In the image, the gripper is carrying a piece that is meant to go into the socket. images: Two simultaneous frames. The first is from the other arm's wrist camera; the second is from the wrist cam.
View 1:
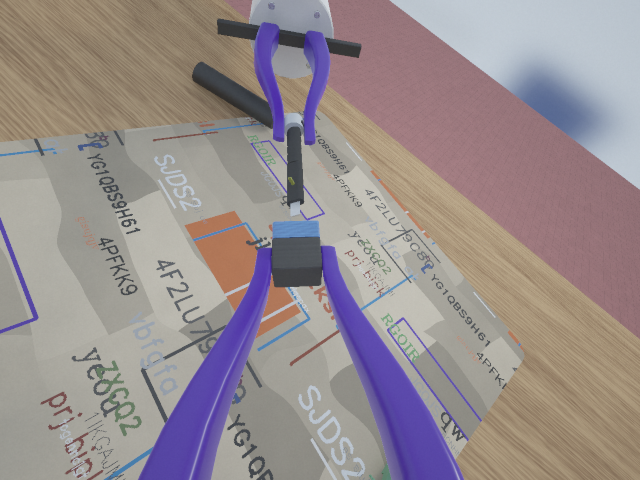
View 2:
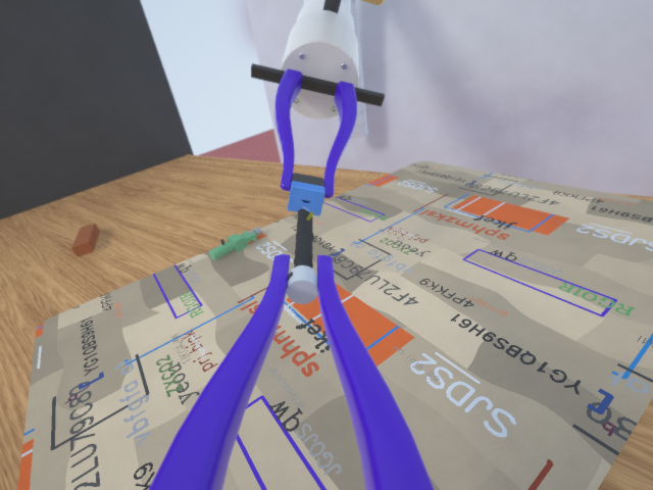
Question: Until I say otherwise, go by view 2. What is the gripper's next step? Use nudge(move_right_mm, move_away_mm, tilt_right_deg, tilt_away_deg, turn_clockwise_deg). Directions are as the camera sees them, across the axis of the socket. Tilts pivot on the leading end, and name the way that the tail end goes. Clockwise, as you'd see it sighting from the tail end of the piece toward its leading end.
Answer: nudge(0.0, 0.1, 0, 0, -21)
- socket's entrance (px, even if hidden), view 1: x=296, y=231
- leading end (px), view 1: x=295, y=215
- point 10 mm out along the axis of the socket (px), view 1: x=295, y=214
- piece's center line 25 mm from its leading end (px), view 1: x=294, y=178
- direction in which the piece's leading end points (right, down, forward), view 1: [0.06, 0.81, -0.59]
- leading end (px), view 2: x=305, y=208
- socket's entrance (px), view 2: x=306, y=201
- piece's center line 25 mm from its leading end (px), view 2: x=304, y=229
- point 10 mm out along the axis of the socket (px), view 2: x=305, y=208
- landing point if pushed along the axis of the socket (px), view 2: x=305, y=201
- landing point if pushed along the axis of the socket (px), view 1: x=296, y=231
